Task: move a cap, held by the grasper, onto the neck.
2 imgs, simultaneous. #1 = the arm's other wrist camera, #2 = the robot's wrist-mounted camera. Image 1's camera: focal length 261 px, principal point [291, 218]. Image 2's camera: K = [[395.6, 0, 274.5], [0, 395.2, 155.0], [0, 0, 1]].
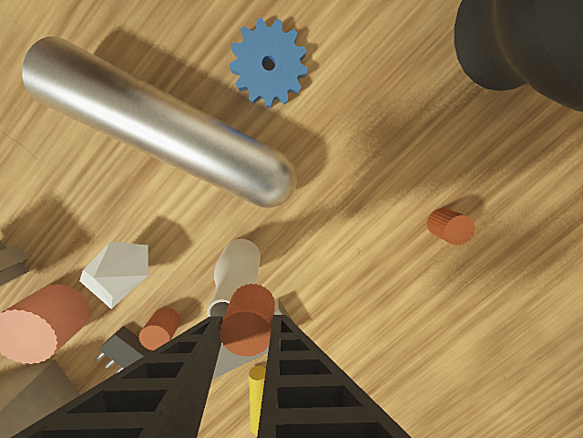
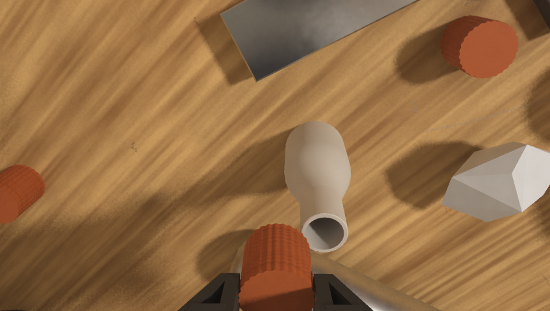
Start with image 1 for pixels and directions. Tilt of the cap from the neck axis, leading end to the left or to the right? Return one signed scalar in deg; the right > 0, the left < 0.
2.0
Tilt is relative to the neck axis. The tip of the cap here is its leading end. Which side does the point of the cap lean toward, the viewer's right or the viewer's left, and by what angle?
The viewer's right, 2.0°
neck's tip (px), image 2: [324, 233]
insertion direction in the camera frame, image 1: [-0.05, -0.26, 0.96]
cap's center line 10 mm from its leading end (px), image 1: [249, 319]
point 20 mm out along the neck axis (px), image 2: [330, 286]
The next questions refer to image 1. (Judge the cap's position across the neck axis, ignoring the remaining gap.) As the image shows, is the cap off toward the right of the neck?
Yes
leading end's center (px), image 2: [277, 250]
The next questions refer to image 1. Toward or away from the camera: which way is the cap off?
Toward the camera
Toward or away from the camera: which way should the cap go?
Away from the camera
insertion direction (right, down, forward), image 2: [0.05, -0.41, 0.91]
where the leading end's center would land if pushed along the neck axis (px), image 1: [253, 301]
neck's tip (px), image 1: [222, 313]
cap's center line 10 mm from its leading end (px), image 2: [276, 275]
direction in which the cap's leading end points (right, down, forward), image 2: [0.01, -0.41, 0.91]
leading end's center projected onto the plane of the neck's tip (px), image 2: [277, 247]
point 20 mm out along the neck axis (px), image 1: [210, 349]
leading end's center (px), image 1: [252, 303]
